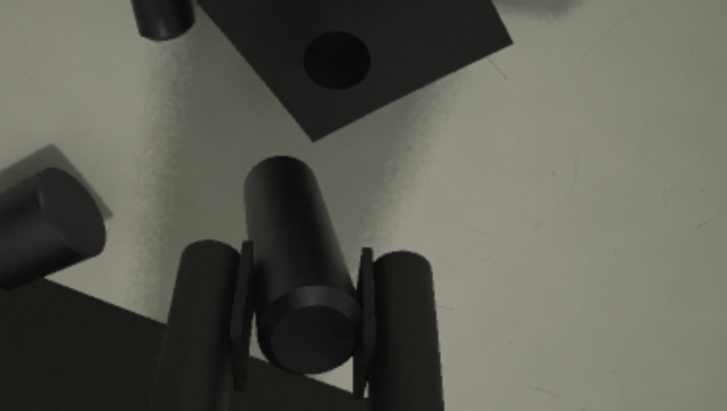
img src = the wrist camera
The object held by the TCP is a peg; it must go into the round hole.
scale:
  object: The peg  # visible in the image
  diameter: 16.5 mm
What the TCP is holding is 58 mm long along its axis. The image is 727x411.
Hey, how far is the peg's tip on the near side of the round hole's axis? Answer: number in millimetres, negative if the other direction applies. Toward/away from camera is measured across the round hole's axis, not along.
-13
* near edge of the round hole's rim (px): (339,31)
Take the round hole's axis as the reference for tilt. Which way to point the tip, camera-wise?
Toward the camera.
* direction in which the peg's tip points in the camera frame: [-0.07, -0.56, 0.83]
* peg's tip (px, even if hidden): (279,187)
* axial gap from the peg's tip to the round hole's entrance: 37 mm
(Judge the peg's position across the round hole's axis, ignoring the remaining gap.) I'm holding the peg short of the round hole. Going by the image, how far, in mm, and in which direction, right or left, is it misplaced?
12 mm, left
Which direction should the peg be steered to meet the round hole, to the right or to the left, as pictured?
It should be steered to the right.
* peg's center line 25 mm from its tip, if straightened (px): (271,265)
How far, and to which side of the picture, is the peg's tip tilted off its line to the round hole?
8.3° to the left
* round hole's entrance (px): (337,61)
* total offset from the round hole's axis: 18 mm
